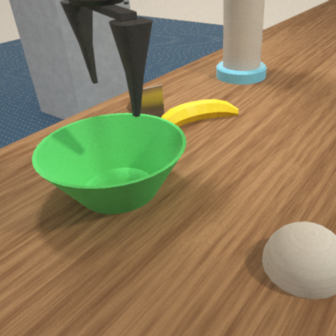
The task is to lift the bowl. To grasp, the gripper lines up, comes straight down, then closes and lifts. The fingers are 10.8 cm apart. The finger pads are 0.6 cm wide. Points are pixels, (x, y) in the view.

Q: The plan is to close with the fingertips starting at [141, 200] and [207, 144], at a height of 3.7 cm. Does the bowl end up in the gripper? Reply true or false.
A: false
